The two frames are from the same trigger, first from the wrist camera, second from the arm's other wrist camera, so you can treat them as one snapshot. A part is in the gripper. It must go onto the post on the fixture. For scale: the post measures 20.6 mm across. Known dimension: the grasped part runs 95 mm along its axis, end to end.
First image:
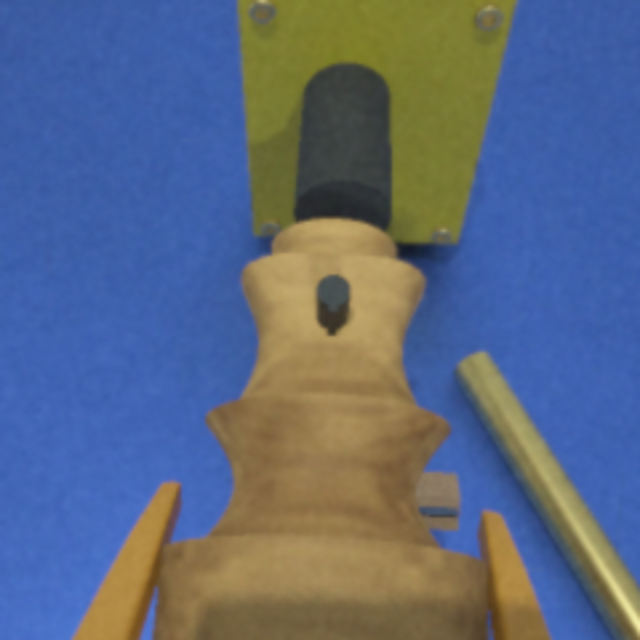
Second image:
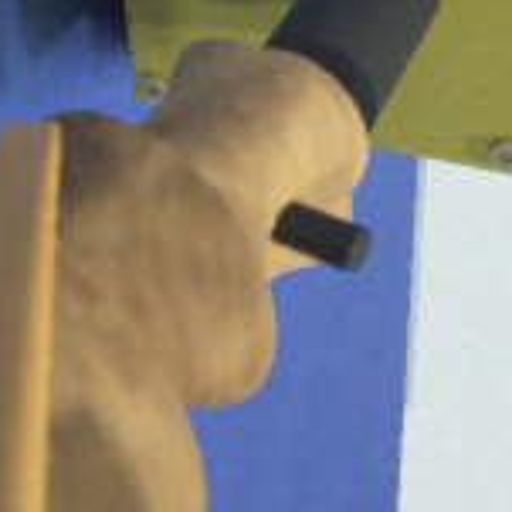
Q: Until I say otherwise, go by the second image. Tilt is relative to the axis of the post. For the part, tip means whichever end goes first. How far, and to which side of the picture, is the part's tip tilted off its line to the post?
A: 10° to the right

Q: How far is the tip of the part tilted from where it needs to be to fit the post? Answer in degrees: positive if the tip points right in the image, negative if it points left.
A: +10°

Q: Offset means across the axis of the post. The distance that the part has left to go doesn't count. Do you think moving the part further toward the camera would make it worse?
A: Yes

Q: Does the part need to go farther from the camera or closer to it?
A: Farther from the camera, by 2 mm.

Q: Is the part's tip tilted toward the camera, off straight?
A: Yes.

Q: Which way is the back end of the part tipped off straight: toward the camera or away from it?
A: The back end is tipped away from the camera.

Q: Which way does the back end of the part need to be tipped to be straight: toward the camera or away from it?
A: The back end needs to be tipped toward the camera.
